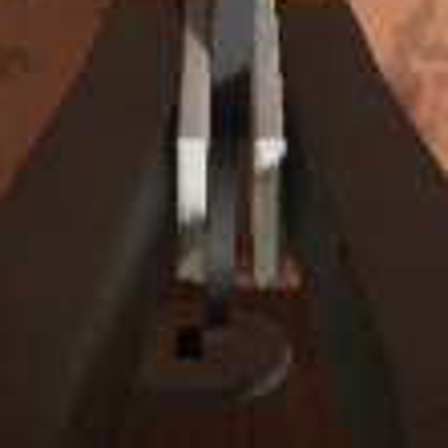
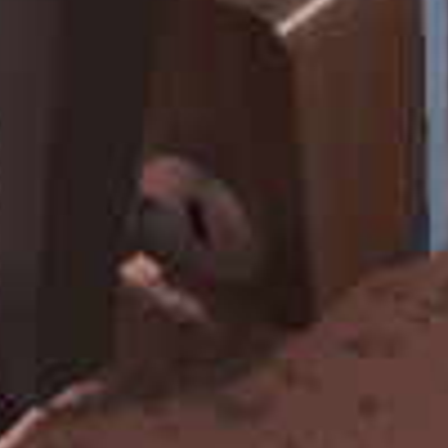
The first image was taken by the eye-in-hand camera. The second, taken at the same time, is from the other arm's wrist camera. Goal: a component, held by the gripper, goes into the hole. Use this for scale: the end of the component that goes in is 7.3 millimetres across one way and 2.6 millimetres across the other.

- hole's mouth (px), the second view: x=197, y=220
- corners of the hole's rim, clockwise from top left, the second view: x=186, y=195, x=202, y=203, x=209, y=245, x=193, y=238
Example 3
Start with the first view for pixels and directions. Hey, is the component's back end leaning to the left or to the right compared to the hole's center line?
right
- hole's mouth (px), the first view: x=190, y=343
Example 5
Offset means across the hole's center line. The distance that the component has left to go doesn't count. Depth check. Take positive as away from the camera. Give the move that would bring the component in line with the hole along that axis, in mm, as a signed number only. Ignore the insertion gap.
+3
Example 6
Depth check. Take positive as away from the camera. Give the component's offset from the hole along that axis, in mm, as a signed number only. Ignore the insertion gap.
-3
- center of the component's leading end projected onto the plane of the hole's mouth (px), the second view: x=180, y=200
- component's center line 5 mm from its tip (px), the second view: x=146, y=226
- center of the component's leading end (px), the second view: x=171, y=207
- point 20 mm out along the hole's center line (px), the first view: x=188, y=176
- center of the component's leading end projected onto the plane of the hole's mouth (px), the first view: x=215, y=354
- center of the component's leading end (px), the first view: x=215, y=338
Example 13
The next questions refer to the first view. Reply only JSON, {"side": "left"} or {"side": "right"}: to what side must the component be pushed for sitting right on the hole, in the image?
{"side": "left"}
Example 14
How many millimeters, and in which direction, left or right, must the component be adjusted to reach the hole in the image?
3 mm, left
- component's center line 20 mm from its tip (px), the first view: x=225, y=167
